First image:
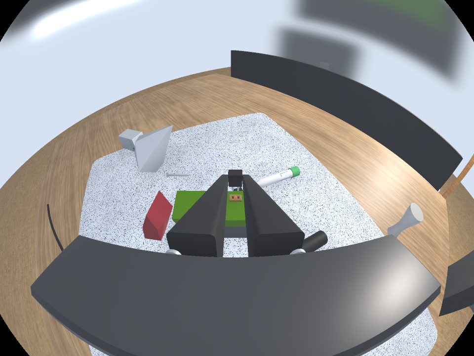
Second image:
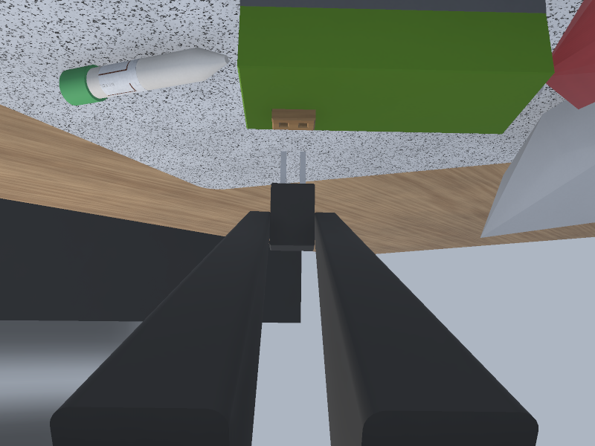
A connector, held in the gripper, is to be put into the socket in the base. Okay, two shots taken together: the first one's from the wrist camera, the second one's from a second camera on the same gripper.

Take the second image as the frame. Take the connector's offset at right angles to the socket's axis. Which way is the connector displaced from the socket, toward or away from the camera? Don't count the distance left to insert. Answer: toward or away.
away
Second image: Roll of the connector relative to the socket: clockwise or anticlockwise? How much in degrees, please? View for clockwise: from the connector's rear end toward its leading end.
0°
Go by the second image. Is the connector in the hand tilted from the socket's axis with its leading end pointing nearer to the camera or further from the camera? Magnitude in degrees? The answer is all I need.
0°
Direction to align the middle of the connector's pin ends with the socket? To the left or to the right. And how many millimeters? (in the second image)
0 mm
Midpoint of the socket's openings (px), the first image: (235, 197)
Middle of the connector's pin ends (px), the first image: (235, 190)
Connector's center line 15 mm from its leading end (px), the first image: (235, 180)
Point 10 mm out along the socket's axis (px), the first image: (235, 191)
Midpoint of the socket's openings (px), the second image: (293, 125)
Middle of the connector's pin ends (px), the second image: (293, 152)
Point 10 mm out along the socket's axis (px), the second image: (293, 160)
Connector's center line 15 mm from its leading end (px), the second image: (292, 206)
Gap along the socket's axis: 6 mm
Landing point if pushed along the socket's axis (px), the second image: (293, 132)
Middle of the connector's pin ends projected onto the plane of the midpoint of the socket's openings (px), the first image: (235, 193)
